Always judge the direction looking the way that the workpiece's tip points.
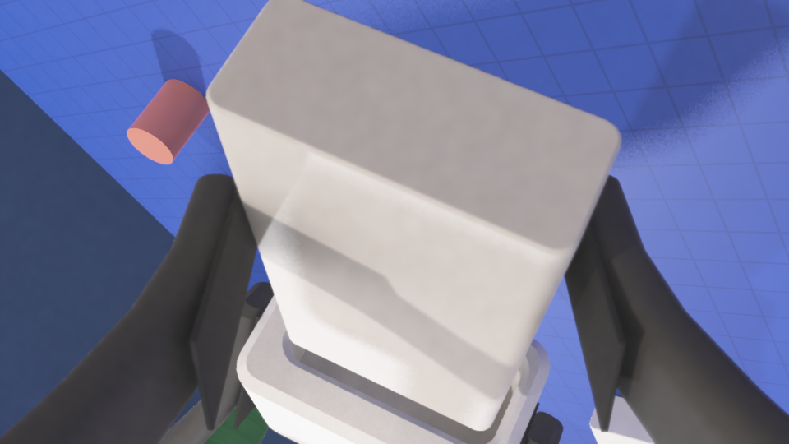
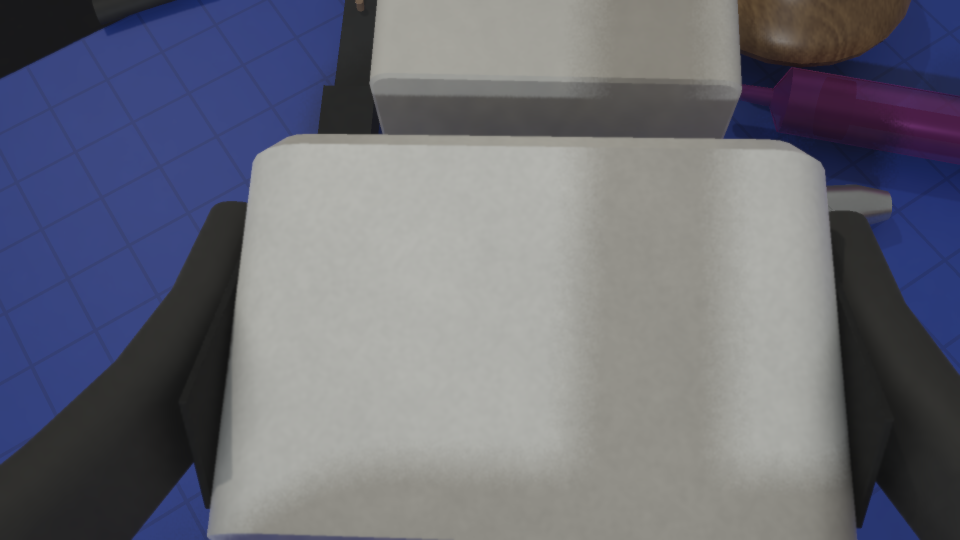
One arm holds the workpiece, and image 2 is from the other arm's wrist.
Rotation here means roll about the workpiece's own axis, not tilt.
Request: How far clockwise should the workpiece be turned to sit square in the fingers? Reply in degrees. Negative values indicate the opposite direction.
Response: -25

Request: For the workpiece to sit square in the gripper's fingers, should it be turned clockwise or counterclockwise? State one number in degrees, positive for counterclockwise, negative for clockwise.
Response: 25
